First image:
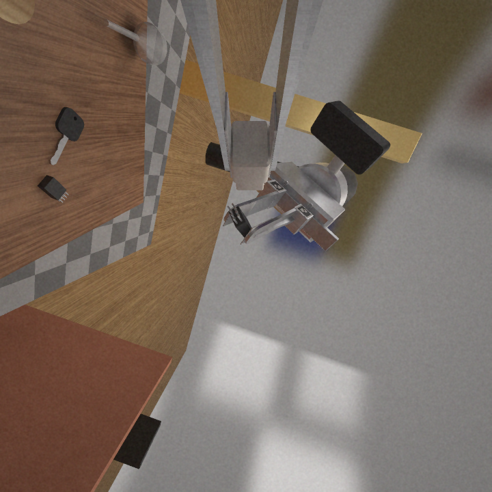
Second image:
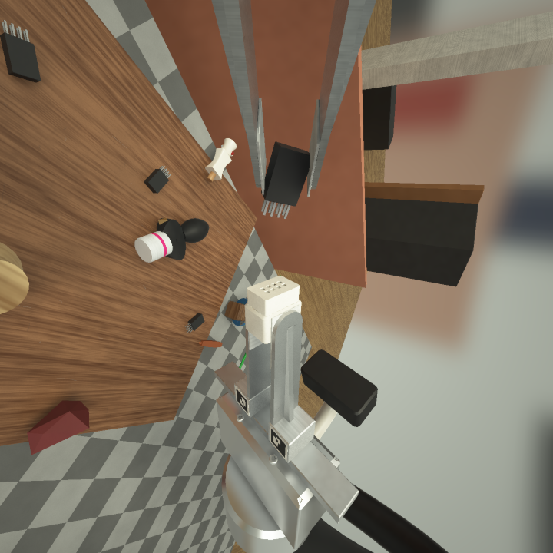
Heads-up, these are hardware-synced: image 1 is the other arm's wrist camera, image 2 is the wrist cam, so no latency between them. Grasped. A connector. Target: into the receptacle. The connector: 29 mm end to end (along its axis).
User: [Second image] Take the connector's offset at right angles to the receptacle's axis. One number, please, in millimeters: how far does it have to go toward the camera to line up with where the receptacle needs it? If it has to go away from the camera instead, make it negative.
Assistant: +14.4 mm
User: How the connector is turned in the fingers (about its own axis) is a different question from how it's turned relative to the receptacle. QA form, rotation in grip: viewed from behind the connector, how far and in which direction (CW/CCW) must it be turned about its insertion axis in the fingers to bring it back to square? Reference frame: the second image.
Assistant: 18° CW
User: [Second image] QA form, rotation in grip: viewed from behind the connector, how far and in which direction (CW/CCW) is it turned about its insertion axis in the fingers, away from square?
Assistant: 18° CCW
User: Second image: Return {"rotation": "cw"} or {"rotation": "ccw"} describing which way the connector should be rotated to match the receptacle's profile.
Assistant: {"rotation": "ccw"}
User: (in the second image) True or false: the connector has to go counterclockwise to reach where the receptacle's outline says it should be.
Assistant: True.
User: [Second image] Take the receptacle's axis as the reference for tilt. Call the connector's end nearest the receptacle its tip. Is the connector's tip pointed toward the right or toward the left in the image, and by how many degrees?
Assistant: Toward the left, 16°
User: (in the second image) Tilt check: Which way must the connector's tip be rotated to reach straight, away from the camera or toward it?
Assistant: The tip must be rotated 10° toward the camera.
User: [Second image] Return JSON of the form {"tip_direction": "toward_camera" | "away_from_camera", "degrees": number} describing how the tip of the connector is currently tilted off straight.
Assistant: {"tip_direction": "away_from_camera", "degrees": 10}
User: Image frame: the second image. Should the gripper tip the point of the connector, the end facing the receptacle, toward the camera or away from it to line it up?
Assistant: Toward the camera
